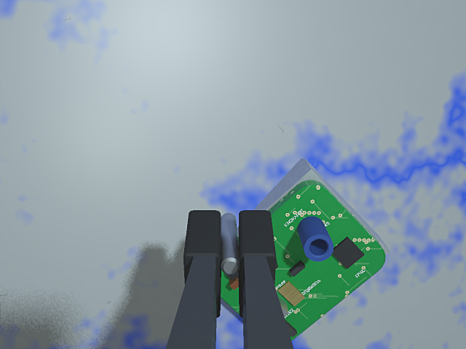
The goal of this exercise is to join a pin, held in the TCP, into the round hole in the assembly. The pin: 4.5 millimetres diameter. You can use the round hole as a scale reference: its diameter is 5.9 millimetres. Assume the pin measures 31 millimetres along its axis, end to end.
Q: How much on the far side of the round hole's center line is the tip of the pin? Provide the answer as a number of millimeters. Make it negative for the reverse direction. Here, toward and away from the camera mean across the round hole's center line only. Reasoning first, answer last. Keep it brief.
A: Tip at [228, 219], round hole at [318, 248]
Gap along the axis ≈ 15.7 mm
Pushed straight in, it lands at [227, 200]
Its miss has a component of 66.5 px towards the camera
Scale that way ≈ 2.88 px/mm
Offset = 66.5 / 2.88 = 23.1 mm
=> -23.1
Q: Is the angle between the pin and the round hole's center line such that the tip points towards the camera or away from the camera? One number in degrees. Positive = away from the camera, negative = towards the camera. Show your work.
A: Tip at [228, 219]
30 mm back along its center line: [230, 266]
If it were straight, that would be at [229, 267]
The difference has a component of 1.5 px towards the camera
At about 3.91 px/mm, that's 1.5 / 3.91 = 0.4 mm
Its back end leans asin(0.4 / 30) = 1° that way, so its tip points away from the camera
=> +1
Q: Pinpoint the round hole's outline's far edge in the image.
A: [320, 256]
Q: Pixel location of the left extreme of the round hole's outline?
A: [309, 250]
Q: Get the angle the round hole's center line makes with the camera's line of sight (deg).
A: 27 degrees
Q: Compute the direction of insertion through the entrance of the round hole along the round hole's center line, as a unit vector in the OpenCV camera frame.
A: [-0.01, -0.30, 0.95]
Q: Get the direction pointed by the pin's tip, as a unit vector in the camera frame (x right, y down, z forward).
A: [-0.02, -0.29, 0.96]
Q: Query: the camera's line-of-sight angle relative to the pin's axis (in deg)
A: 21 degrees
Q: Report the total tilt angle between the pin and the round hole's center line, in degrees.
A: 1 degree
